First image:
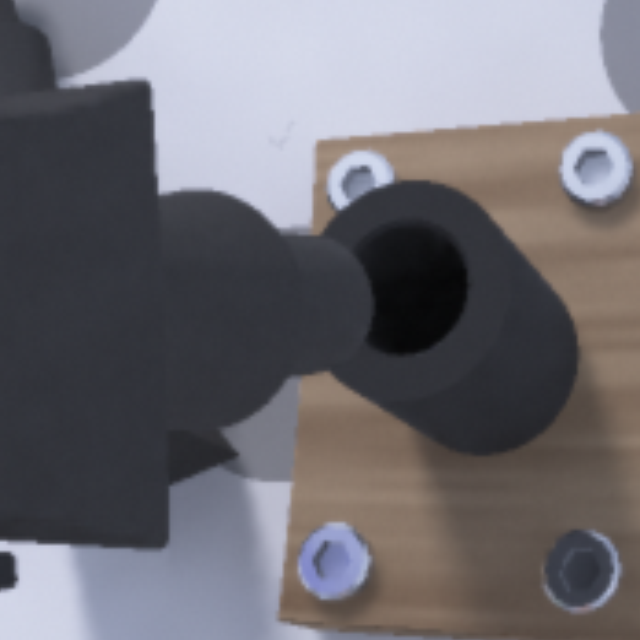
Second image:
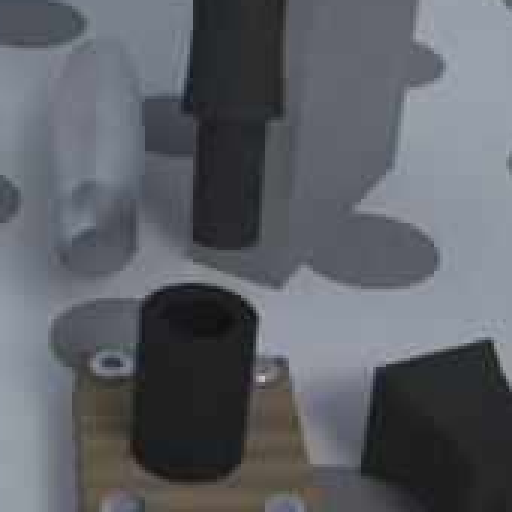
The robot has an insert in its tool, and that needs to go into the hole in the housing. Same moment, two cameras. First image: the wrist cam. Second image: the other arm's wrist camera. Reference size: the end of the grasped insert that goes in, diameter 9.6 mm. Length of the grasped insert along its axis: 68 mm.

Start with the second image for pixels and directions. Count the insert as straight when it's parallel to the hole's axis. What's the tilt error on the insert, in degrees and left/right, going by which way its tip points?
2° right

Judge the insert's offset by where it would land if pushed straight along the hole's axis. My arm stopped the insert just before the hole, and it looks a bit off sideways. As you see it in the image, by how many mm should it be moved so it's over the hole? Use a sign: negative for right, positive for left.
+2.6 mm

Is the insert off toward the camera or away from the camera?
away from the camera

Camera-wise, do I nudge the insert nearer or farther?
nearer

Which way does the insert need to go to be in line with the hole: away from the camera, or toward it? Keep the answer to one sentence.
It needs to go toward the camera.

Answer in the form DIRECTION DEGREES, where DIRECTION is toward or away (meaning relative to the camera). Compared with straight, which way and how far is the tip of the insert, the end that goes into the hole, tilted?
toward 15

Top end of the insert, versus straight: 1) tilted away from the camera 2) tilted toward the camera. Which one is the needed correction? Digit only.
2

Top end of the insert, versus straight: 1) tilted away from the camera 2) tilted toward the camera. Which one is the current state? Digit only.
1
